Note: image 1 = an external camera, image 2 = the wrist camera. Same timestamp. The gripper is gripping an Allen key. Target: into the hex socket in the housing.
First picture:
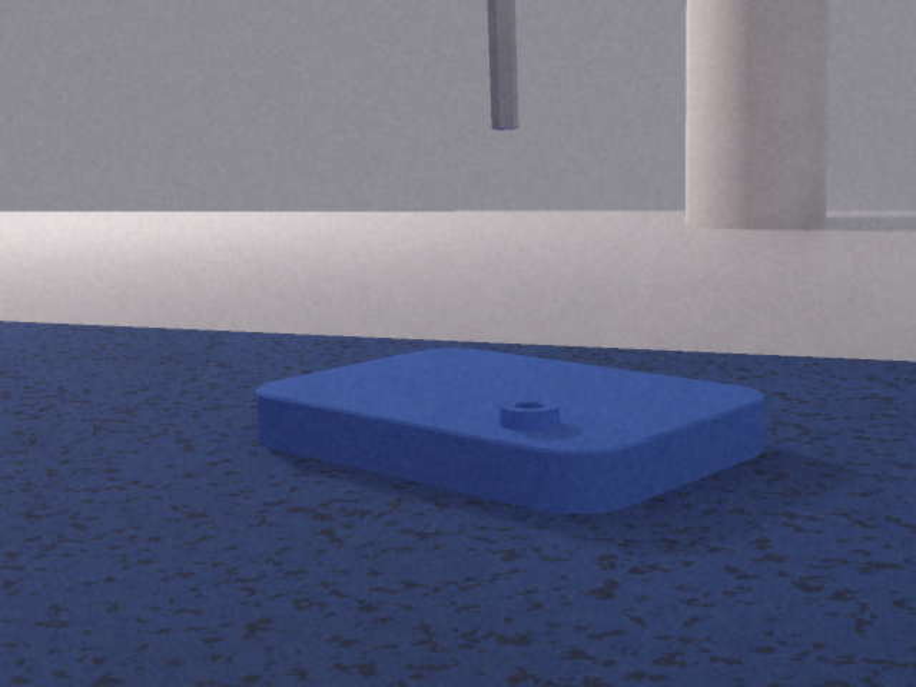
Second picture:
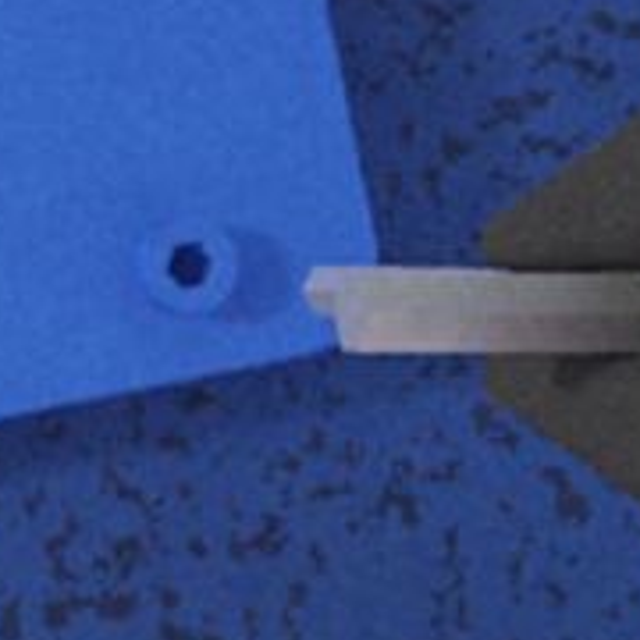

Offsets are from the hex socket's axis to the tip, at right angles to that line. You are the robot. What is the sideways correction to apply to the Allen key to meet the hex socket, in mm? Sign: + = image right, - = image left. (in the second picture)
+1.1 mm
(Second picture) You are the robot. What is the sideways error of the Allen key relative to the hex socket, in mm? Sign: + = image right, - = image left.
-1.1 mm
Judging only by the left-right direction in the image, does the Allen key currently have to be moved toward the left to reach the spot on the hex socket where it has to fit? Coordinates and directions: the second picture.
No
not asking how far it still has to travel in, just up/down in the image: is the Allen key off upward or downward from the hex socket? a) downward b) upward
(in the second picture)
a
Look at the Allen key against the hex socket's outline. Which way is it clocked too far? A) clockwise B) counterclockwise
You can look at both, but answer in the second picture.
A
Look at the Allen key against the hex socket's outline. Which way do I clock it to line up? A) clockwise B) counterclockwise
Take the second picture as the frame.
B
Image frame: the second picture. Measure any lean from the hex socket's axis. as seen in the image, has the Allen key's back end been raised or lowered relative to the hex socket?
it's been lowered.
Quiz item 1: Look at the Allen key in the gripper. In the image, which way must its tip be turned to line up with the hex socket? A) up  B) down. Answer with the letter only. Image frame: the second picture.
B
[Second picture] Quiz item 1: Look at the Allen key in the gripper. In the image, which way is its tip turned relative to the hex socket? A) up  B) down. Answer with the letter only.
A
